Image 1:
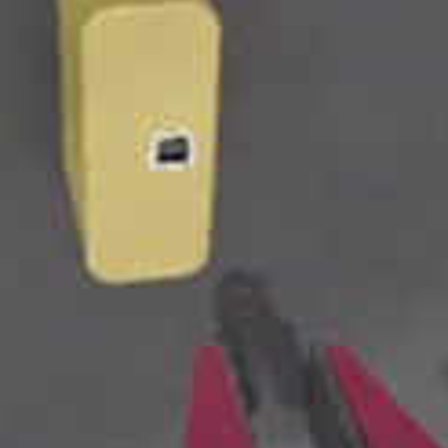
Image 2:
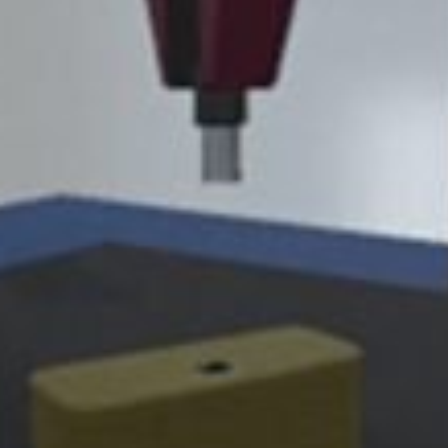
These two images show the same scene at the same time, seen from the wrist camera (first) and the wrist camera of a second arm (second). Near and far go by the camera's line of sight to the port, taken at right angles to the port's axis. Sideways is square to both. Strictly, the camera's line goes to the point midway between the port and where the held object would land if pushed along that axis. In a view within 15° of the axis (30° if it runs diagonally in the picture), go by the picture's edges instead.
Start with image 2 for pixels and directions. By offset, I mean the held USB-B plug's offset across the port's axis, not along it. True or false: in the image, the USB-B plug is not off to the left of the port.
True
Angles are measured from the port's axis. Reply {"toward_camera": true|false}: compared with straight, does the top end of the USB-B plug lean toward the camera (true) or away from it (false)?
{"toward_camera": false}
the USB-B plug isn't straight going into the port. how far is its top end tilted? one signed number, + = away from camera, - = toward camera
+8°
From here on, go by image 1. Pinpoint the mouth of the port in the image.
[172, 150]
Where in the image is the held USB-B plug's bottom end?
[239, 285]
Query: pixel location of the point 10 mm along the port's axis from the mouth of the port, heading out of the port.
[184, 179]
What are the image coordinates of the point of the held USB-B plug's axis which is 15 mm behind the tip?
[258, 351]
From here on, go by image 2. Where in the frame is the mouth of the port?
[214, 368]
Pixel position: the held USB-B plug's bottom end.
[222, 182]
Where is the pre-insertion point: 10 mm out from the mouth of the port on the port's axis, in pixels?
[214, 324]
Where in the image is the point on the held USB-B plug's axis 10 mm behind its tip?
[221, 135]
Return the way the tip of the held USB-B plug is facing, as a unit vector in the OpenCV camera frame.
[0.02, 1.00, 0.01]
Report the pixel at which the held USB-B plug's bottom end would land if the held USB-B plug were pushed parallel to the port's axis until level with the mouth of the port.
[223, 369]
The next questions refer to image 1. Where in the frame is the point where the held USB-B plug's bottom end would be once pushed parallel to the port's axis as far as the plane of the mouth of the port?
[180, 144]
